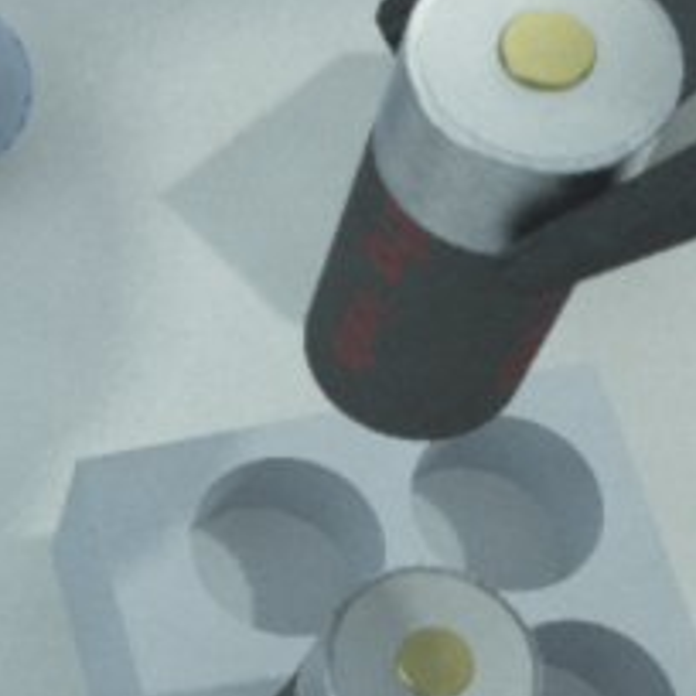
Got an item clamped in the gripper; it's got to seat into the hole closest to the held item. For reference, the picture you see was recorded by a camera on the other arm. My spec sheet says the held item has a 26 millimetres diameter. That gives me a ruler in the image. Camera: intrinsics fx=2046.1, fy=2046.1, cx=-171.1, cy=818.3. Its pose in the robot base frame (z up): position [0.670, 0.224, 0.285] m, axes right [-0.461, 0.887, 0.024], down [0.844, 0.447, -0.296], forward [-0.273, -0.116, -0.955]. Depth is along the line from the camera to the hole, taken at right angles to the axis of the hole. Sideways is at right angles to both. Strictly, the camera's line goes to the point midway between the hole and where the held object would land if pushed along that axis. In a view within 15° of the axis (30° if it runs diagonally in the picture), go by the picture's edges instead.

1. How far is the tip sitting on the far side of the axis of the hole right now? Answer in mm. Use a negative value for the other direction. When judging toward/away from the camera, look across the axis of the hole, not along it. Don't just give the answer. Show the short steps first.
Tip at [414, 345], hole at [288, 545]
Gap along the axis ≈ 44.7 mm
Pushed straight in, it lands at [317, 512]
Its miss has a component of 42.7 px to the far side
Scale that way ≈ 6.54 px/mm
Offset = 42.7 / 6.54 = 6.5 mm
Answer: 6.5
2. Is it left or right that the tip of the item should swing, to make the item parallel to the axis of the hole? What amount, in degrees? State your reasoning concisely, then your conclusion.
Tip at [414, 345]
50 mm back along its center line: [544, 54]
If it were straight, that would be at [572, 69]
The difference has a component of 31.7 px left
At about 10.76 px/mm, that's 31.7 / 10.76 = 2.9 mm
Its rear end leans asin(2.9 / 50) = 3° that way, so its tip points right
Answer: 3 degrees left
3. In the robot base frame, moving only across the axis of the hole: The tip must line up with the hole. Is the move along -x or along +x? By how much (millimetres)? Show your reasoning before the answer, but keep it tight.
Move right ≈ -1.3 mm, along [0.05, 1.00, 0.00]
Move to the far side ≈ -6.5 mm, along [-1.00, 0.05, 0.00]
x: -1.3 × 0.05 + -6.5 × -1.0 = 6.4 mm
Answer: 6.4 mm +x
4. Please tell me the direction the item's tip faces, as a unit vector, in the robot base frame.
[0.01, 0.06, -1.00]
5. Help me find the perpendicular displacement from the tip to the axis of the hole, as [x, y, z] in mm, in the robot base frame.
[6.5, -1.6, 0.0]
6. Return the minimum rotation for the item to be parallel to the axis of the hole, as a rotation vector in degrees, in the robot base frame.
[-3, 0, 0]
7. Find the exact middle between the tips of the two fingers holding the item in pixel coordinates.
[443, 155]
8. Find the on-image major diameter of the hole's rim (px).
198
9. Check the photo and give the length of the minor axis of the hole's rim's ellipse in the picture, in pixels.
176
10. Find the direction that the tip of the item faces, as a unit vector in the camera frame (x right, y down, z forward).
[0.02, 0.33, 0.94]
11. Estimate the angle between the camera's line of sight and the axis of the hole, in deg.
28
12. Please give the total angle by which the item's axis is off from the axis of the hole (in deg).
3
